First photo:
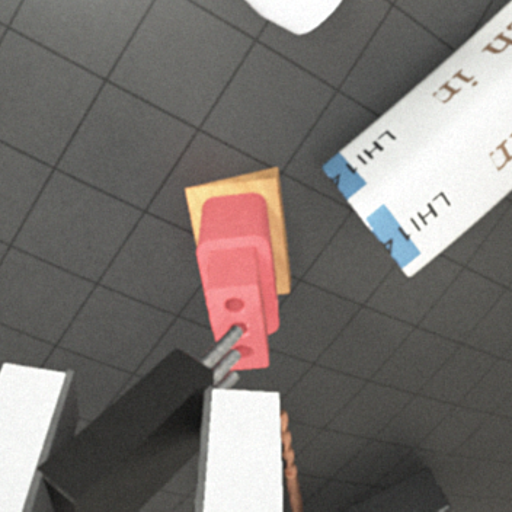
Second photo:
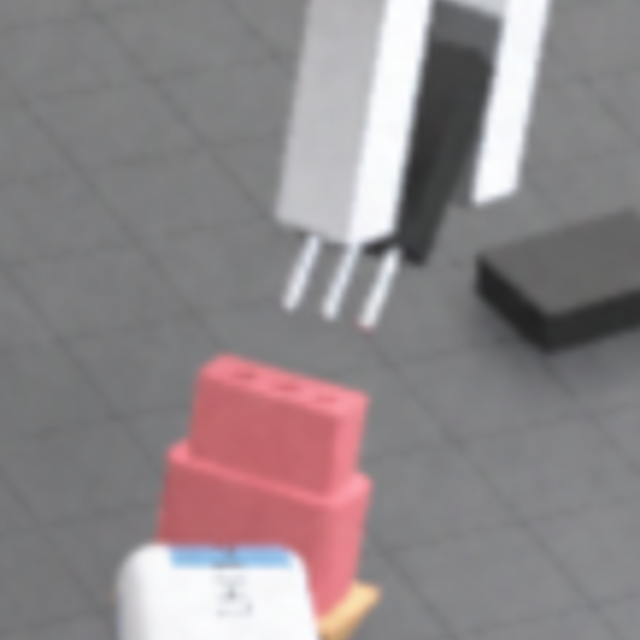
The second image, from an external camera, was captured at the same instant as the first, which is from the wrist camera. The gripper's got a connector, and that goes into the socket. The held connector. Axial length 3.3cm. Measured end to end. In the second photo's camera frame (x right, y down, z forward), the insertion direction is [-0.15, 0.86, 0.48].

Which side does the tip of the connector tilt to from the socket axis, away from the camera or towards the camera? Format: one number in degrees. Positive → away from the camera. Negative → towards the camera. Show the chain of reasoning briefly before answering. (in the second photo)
If it were straight, the connector would be seen about 71° from end-on
It's seen about 104° from end-on
Its back end leans 104 - 71 = 33° away from the camera, so its tip points towards the camera
Answer: -33
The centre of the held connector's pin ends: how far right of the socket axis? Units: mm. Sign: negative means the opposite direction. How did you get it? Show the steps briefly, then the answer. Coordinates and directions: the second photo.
Tip at x=325, y=318, socket at x=282, y=385
Gap along the axis ≈ 9.0 mm
Pushed straight in, it lands at x=312, y=394
Its miss has a component of 31.1 px right
Scale that way ≈ 8.82 px/mm
Offset = 31.1 / 8.82 = 3.5 mm
Answer: 3.5
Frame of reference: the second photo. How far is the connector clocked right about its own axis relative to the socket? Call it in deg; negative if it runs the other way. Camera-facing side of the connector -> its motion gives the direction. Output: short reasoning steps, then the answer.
Across its tip, its midline runs from x=279, y=307 to x=370, y=329
Matched to the socket, that would run from x=276, y=303 to x=373, y=333
So it's rolled about 12° left
Answer: -12
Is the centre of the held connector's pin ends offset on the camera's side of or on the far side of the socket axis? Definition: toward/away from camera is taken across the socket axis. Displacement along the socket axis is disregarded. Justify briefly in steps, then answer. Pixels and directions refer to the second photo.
The second photo: tip at x=325, y=318, socket at x=282, y=385
The first photo: tip at x=235, y=354, socket at x=238, y=330
Let g be the gap along the axis, d the offset away from the second photo's camera, and s the offset to the right in the second photo
s ≈ 3.5 mm
In the second photo it looks 8.0 mm out along the axis: 0.94 g + 0.33 d = 8.0
In the first photo it looks -0.4 mm across the axis (right is positive): -0.89 d - 0.45 s = -0.4
Solving: g = 9.0 mm, d = -1.3 mm
Answer: camera's side
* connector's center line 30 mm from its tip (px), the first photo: x=83, y=499
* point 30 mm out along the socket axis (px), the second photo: x=324, y=127
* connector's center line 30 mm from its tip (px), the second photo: x=417, y=71
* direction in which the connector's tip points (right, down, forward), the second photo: [-0.35, 0.93, -0.07]
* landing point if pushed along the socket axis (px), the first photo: x=236, y=312
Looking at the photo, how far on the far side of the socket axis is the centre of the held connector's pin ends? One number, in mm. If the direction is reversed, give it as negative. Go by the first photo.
-3.7
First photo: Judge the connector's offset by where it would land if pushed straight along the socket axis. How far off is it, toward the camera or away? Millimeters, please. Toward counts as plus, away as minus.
+3.7 mm
